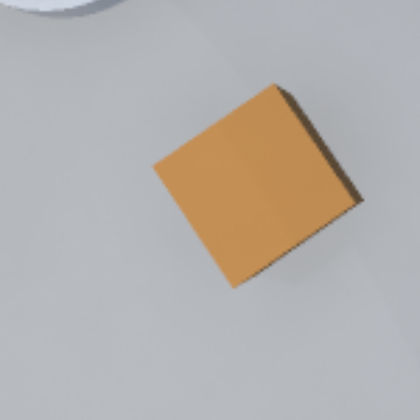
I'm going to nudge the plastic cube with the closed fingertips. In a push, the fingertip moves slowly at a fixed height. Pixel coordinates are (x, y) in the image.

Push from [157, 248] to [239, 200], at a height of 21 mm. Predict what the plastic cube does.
It slides along with almost no turn.
